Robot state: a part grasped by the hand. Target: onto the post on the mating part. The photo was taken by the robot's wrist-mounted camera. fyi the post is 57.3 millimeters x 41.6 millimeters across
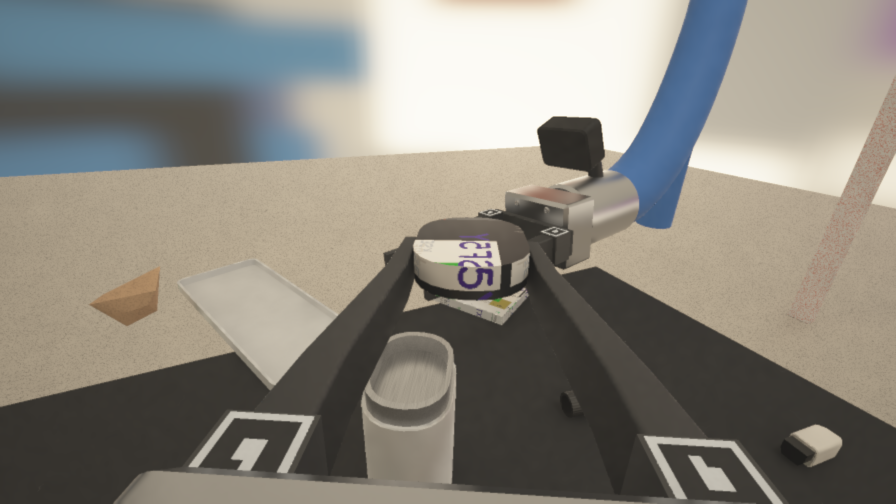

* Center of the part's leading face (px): (470, 266)
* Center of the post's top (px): (411, 365)
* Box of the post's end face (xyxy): [364, 332, 453, 409]
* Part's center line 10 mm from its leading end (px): (470, 245)
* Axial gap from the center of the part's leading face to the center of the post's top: 58 mm
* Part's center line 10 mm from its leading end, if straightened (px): (471, 246)
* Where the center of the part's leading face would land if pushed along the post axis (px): (464, 370)
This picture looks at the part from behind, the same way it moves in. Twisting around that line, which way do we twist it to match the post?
Clockwise.
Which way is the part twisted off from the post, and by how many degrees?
Counterclockwise, 3°
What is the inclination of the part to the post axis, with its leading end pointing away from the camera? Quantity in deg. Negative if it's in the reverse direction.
-3
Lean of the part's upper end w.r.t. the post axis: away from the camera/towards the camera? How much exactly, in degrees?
3° away
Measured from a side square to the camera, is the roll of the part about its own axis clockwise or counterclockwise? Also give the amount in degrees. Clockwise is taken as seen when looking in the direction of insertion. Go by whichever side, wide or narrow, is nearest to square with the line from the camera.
1° counterclockwise
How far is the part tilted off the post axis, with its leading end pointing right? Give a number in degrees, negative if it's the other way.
1
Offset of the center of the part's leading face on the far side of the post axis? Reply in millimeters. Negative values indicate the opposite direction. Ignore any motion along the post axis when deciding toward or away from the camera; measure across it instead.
-3
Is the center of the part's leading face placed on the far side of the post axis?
No
